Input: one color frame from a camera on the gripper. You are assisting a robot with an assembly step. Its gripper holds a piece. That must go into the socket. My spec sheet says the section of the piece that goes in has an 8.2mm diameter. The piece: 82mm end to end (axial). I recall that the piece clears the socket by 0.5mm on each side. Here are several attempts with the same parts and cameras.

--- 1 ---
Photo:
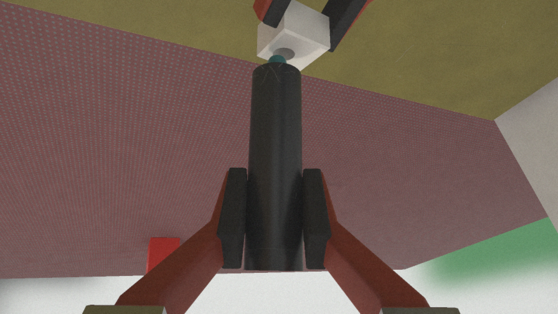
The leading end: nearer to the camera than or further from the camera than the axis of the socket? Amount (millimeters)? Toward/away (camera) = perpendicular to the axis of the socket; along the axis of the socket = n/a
0 mm
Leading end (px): (277, 59)
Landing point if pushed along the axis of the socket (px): (277, 54)

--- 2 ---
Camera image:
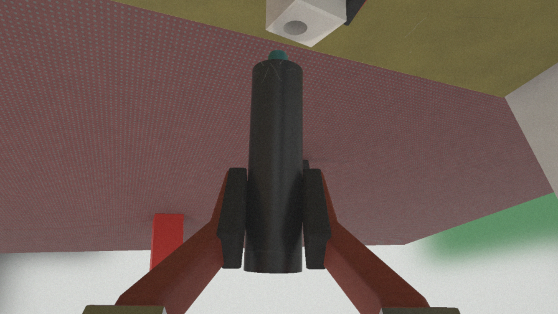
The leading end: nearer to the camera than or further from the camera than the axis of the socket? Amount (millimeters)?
8 mm further
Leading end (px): (278, 54)
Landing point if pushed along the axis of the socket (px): (278, 40)

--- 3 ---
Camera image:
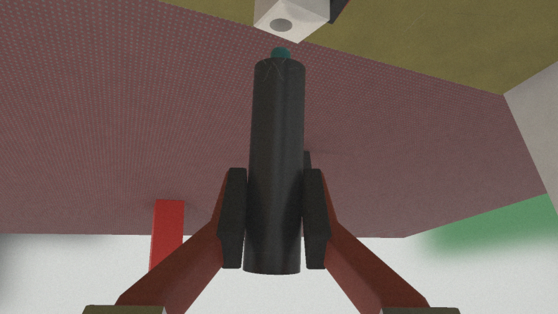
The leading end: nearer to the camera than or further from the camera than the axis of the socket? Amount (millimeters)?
0 mm
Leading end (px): (280, 50)
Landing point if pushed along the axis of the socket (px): (281, 25)

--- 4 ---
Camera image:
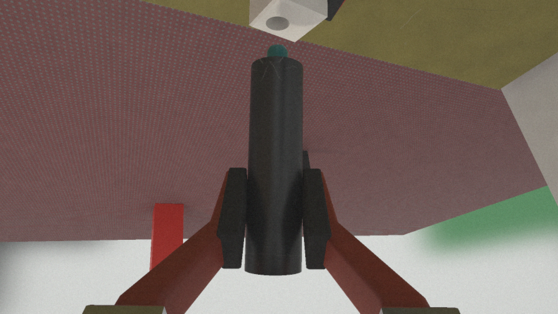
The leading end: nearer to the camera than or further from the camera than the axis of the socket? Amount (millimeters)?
2 mm further
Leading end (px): (277, 48)
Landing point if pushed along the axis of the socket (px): (277, 26)

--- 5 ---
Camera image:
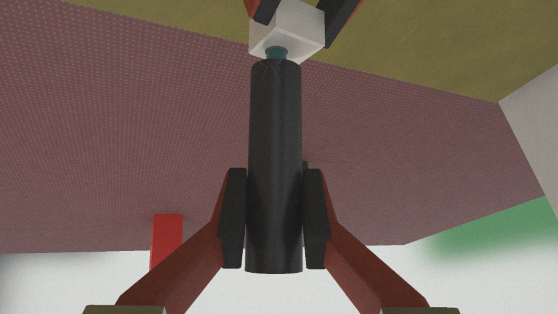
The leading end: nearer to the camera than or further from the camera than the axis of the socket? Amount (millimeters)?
0 mm
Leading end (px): (276, 52)
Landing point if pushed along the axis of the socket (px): (276, 52)

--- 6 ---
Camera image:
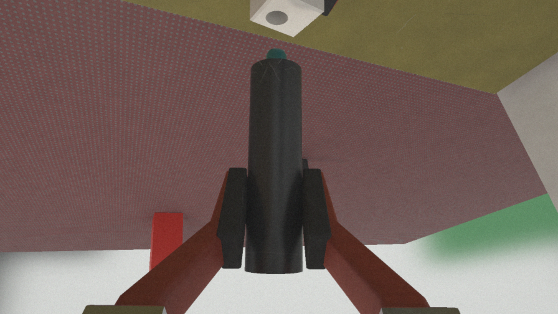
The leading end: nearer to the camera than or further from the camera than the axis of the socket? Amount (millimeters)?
0 mm
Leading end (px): (276, 52)
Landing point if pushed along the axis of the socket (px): (276, 18)
